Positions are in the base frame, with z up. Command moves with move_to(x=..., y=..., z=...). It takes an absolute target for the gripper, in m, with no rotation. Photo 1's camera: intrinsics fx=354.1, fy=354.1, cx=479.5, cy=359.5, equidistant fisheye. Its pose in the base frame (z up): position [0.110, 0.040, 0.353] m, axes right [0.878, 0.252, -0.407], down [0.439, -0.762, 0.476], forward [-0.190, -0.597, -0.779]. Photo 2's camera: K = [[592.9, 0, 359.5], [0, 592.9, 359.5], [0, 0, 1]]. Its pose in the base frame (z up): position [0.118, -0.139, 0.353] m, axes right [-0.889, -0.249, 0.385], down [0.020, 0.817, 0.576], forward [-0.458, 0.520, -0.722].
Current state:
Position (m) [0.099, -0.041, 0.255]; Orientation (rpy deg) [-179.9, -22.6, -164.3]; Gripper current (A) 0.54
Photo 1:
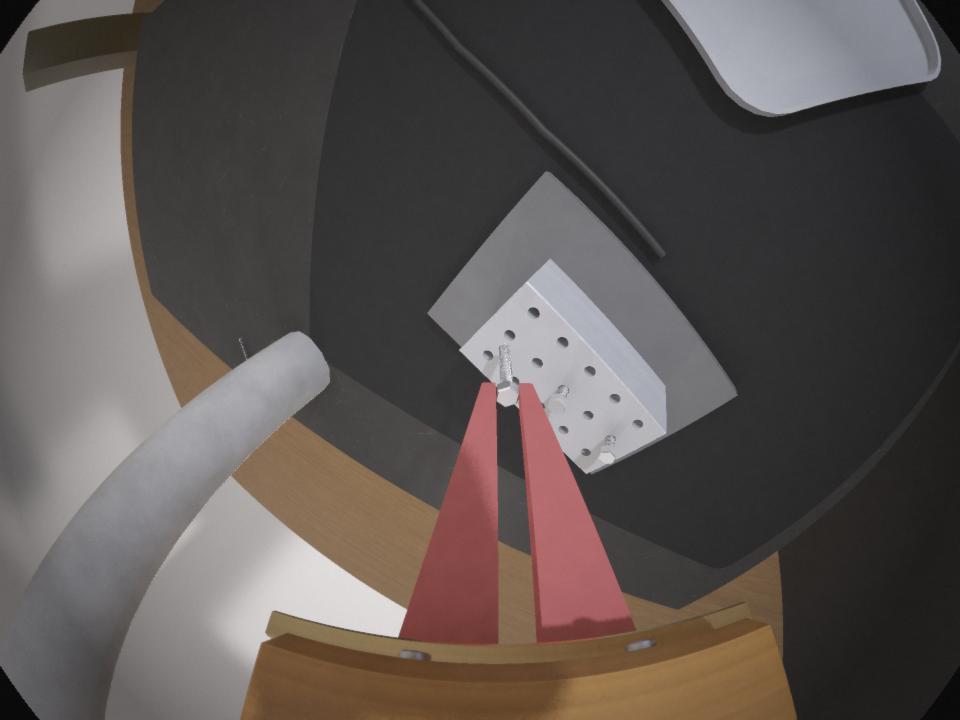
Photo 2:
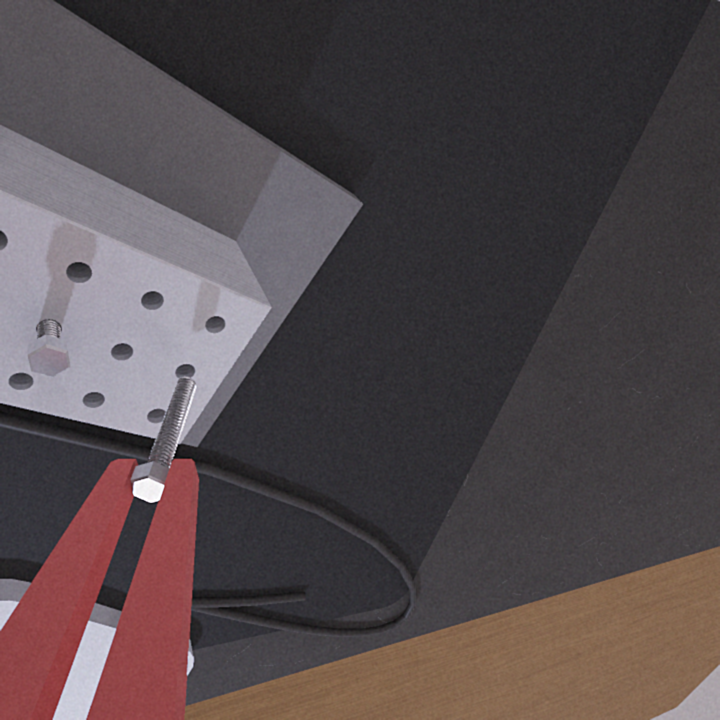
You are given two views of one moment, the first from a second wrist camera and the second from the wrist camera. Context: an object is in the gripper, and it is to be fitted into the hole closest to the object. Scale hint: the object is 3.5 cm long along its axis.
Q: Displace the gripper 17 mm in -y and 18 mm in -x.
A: move_to(x=0.081, y=-0.058, z=0.255)

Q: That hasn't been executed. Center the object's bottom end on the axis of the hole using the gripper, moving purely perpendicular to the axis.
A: move_to(x=0.098, y=-0.039, z=0.255)
